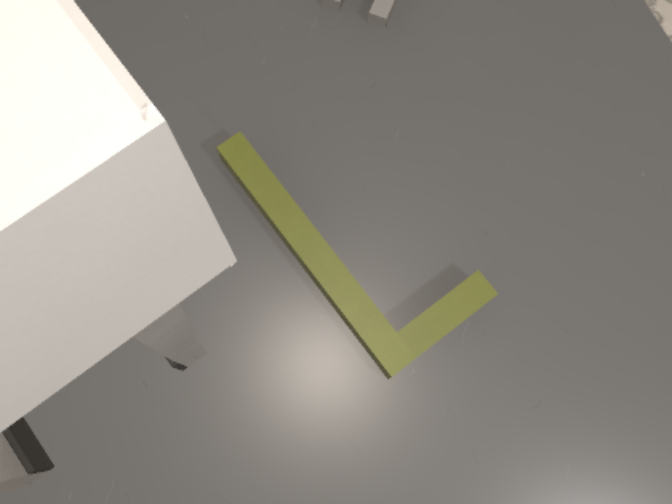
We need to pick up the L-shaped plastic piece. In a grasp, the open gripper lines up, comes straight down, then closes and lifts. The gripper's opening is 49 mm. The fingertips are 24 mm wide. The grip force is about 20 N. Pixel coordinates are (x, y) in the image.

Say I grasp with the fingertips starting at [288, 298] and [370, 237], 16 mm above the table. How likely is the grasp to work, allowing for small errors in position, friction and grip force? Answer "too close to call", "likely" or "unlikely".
too close to call
